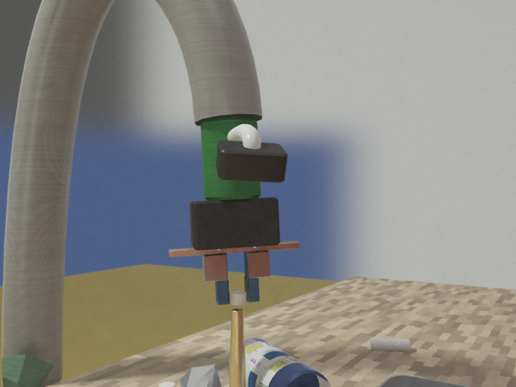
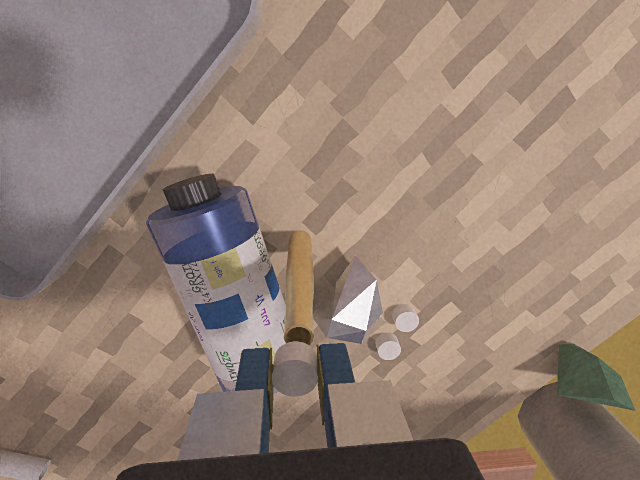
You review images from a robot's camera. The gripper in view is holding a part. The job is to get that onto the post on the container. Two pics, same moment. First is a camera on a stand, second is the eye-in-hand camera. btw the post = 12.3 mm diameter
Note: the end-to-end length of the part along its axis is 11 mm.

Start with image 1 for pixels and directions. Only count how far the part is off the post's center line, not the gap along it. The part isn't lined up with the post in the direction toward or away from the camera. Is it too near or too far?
Too far
